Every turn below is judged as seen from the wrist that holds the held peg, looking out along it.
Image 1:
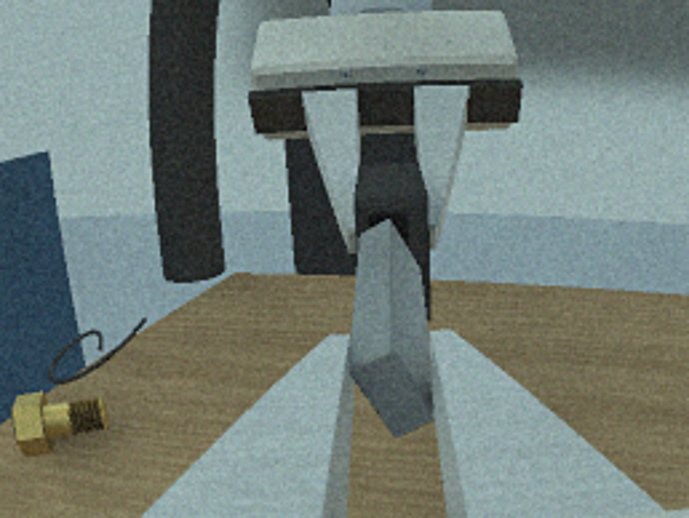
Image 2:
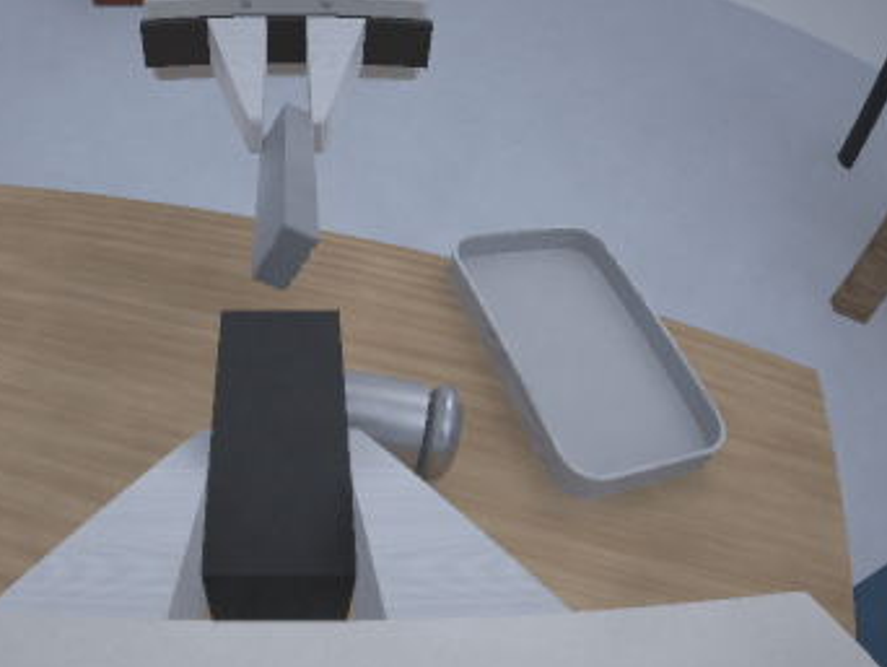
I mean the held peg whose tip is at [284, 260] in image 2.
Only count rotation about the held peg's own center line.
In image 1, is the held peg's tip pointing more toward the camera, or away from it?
Away

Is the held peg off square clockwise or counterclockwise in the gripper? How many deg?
28° counterclockwise

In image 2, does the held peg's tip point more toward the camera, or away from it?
Toward

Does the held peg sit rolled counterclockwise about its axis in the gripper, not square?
Yes
